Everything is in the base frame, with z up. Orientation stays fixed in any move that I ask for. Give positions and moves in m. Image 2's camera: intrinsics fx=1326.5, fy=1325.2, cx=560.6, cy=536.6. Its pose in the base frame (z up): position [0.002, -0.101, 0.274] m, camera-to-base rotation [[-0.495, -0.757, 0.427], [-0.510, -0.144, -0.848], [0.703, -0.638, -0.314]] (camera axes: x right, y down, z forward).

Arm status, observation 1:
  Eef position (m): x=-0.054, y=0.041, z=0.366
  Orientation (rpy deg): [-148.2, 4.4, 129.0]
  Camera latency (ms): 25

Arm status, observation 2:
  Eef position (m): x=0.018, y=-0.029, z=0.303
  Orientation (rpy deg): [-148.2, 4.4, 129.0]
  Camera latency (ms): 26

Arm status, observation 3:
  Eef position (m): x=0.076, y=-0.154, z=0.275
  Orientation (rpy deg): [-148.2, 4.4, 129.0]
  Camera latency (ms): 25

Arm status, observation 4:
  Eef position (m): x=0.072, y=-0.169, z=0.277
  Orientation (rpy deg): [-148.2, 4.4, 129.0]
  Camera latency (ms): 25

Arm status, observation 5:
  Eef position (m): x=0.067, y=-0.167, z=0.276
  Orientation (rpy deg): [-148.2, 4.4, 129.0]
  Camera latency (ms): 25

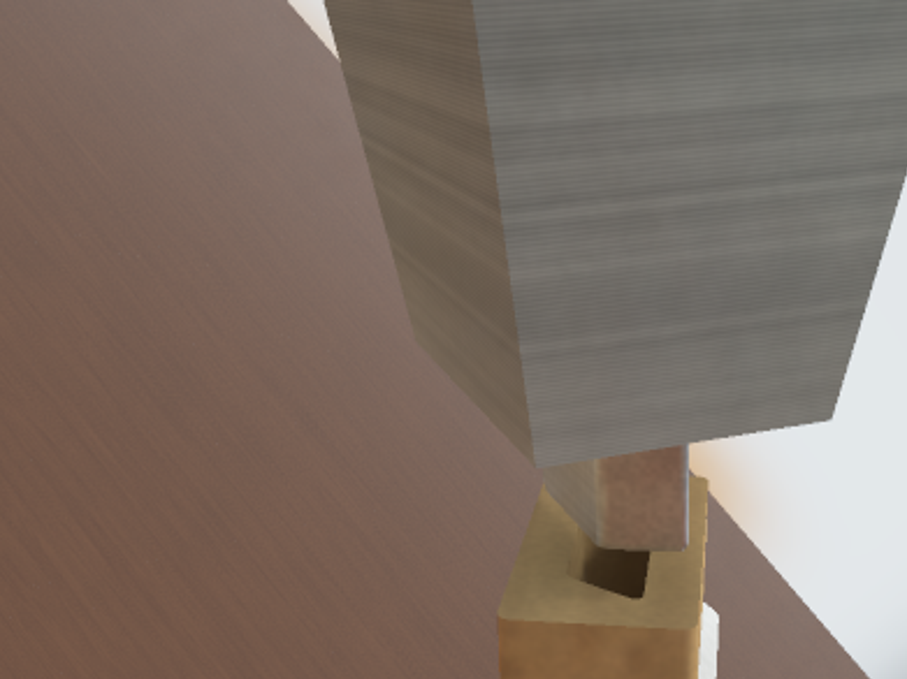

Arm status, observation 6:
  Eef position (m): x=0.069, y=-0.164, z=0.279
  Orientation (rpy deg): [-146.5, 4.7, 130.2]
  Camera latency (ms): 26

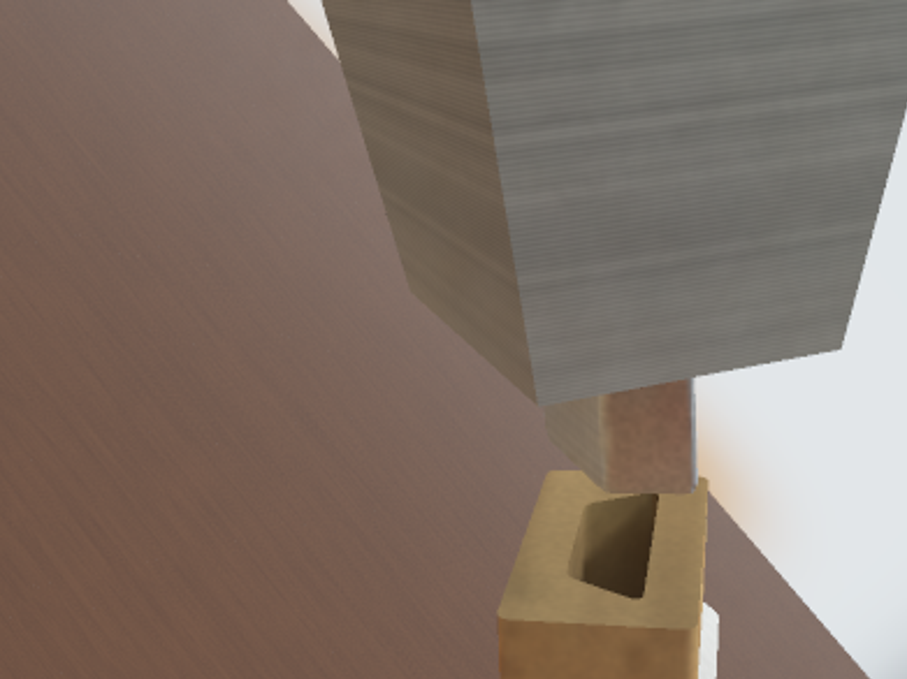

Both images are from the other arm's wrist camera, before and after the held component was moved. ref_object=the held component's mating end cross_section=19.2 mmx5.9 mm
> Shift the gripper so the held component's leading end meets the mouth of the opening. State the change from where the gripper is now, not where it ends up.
x=-0.002, y=-0.007, z=-0.006
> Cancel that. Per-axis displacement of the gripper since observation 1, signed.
x=0.123, y=-0.205, z=-0.087
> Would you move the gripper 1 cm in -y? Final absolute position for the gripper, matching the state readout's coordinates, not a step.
x=0.069, y=-0.174, z=0.279
